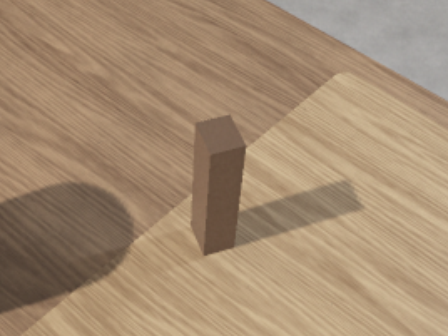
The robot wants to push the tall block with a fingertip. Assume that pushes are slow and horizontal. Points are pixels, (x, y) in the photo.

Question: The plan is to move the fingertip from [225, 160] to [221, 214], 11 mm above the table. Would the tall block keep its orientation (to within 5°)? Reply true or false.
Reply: false
